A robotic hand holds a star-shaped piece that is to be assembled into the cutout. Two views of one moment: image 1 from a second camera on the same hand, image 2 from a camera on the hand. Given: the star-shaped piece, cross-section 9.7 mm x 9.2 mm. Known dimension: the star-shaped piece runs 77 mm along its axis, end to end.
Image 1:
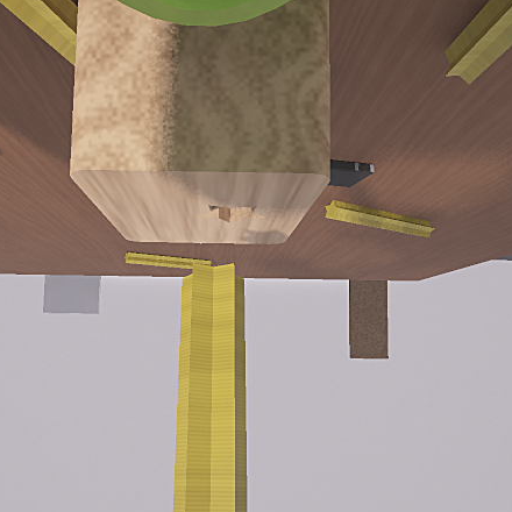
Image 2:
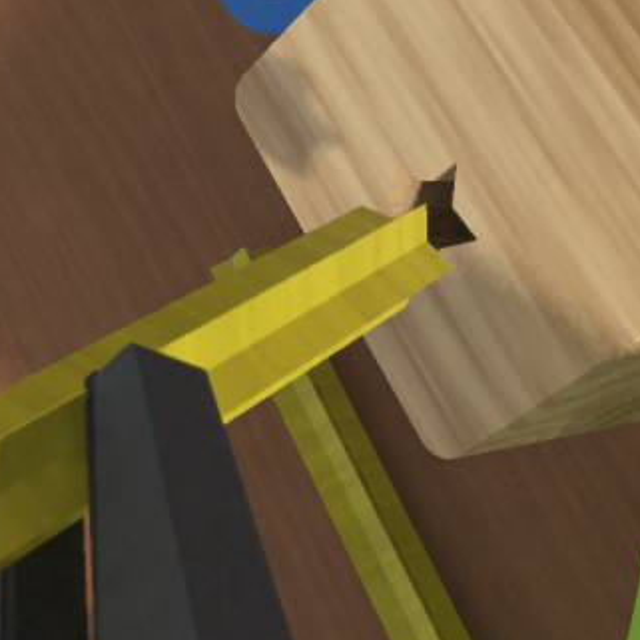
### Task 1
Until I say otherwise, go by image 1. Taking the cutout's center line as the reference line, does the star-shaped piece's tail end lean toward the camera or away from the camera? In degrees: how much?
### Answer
17° toward
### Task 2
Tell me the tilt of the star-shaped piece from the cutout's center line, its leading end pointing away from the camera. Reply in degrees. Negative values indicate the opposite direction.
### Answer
17
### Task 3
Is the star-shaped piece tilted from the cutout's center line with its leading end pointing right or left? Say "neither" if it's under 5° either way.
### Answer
neither
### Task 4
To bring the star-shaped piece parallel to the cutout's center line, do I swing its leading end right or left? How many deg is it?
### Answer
1° right
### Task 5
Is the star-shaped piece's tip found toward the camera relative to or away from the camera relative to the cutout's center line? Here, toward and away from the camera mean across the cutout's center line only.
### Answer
Toward
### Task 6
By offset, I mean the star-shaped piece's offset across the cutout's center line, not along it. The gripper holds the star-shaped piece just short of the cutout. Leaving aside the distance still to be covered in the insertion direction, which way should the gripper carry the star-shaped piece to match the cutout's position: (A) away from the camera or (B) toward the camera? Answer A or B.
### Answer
A
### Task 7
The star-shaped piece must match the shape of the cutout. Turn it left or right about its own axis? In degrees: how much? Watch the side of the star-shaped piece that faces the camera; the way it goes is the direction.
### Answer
0°
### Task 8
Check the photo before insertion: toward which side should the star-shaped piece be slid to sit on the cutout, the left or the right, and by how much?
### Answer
The right, 3 mm
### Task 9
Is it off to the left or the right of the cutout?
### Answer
left
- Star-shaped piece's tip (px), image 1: (213, 274)
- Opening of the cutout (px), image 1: (231, 214)
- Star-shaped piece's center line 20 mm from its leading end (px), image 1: (211, 407)
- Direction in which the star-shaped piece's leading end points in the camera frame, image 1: [0.02, -0.93, 0.37]
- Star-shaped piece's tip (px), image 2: (398, 250)
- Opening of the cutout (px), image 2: (421, 218)
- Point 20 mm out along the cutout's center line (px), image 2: (281, 221)
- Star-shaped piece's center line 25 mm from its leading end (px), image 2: (248, 338)
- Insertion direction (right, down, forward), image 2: [0.77, -0.05, 0.63]
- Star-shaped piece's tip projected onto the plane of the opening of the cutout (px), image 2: (470, 247)
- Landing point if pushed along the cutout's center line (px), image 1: (214, 205)
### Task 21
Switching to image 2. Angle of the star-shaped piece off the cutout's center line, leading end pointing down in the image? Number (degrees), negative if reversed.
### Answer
-14
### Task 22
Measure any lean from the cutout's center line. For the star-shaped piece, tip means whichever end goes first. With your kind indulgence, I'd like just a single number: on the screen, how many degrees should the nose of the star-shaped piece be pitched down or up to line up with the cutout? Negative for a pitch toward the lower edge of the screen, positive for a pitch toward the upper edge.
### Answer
-14°
